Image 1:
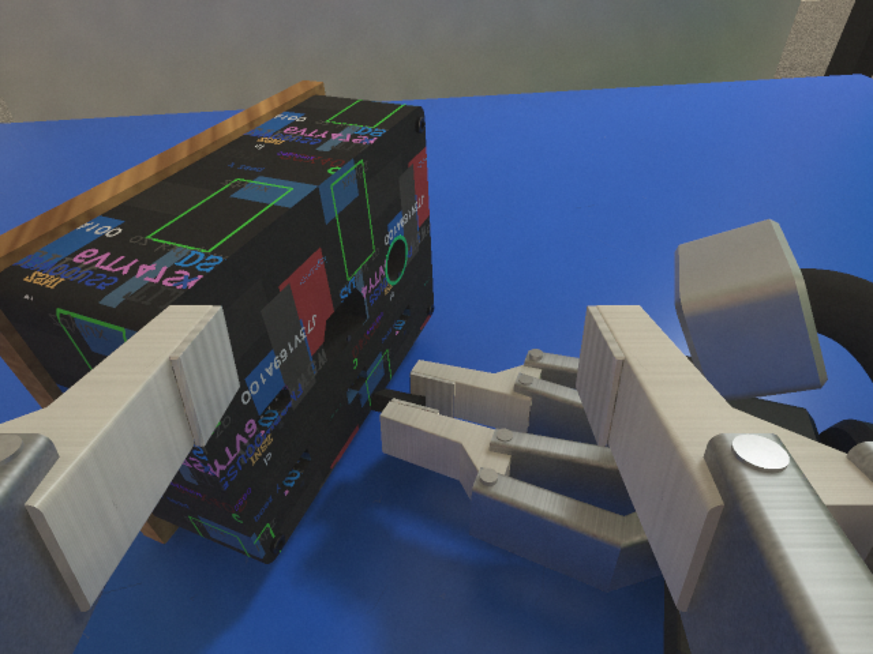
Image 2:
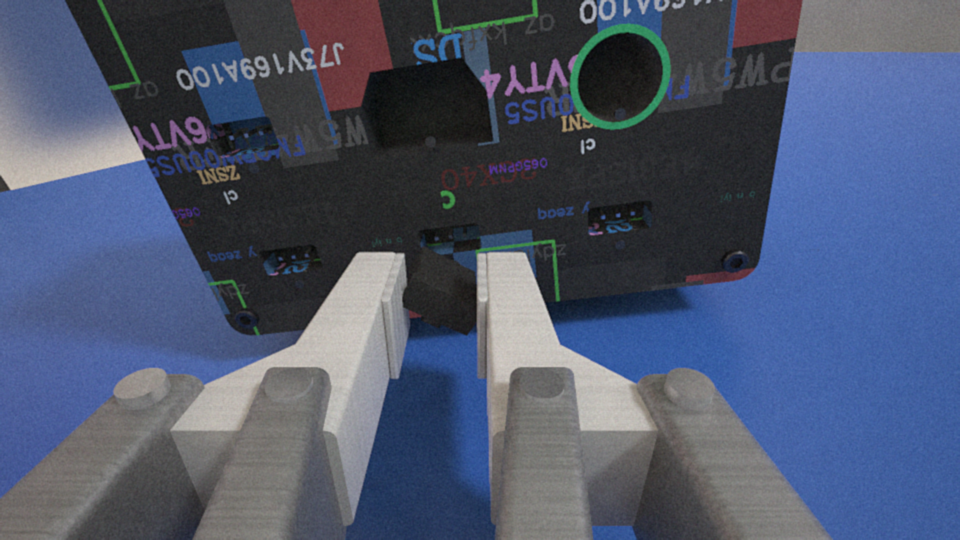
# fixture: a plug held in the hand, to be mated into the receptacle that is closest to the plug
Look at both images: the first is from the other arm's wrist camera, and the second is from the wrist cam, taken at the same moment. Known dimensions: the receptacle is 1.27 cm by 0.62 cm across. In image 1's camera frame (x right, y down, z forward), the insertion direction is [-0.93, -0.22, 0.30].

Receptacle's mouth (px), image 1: x=357, y=384
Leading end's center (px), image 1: x=378, y=398
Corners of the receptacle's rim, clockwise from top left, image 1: x=365, y=365, x=367, y=378, x=349, y=405, x=346, y=392
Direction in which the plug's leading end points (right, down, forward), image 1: [-0.95, -0.17, 0.26]
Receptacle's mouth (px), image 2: x=450, y=240
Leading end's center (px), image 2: x=443, y=269
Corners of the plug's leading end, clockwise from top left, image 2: x=422, y=244, x=476, y=271, x=462, y=292, x=409, y=266
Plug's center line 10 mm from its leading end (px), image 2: x=441, y=295
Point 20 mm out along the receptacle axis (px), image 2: x=442, y=291
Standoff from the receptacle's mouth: 0.81 cm
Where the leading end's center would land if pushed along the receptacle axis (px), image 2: x=446, y=250
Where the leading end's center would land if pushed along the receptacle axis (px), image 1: x=356, y=392
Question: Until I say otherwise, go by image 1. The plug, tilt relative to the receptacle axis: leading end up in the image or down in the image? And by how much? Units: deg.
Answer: 3 degrees down
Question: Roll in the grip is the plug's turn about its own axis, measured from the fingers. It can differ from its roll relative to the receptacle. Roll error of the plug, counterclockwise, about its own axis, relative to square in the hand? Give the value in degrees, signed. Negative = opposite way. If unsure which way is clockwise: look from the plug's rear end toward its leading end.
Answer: -30
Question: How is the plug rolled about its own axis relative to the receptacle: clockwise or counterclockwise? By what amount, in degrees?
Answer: 39 degrees clockwise
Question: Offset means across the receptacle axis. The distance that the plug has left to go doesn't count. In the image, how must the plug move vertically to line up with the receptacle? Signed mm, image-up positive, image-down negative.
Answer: +2.4 mm
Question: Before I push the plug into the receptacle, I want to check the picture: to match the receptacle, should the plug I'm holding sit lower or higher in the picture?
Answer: higher
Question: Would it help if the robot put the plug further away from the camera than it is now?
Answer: No
